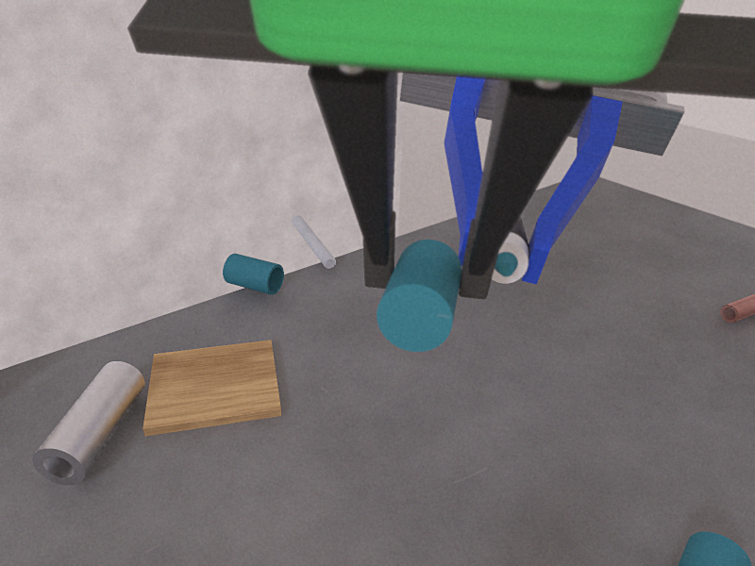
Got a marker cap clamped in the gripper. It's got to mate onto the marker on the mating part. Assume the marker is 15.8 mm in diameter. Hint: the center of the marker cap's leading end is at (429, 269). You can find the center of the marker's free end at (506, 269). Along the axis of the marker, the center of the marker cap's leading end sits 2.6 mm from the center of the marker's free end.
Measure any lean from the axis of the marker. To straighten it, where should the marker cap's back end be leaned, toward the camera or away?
It should be leaned toward the camera.

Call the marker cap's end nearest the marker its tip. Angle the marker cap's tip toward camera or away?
away
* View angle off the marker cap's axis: 24°
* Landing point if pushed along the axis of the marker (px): (430, 266)
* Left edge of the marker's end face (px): (498, 269)

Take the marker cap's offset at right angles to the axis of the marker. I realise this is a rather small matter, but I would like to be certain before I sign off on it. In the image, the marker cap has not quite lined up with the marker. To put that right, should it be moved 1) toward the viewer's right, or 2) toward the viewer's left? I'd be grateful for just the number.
1

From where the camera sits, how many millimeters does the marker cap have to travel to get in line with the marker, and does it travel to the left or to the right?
24.0 mm, to the right
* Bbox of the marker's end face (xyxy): [498, 262, 514, 276]
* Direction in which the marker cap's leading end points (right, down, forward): [0.20, -0.41, 0.89]

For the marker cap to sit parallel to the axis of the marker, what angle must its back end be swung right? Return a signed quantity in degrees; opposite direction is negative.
3

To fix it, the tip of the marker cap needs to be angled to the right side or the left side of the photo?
It needs to be angled to the left side.
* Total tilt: 4°
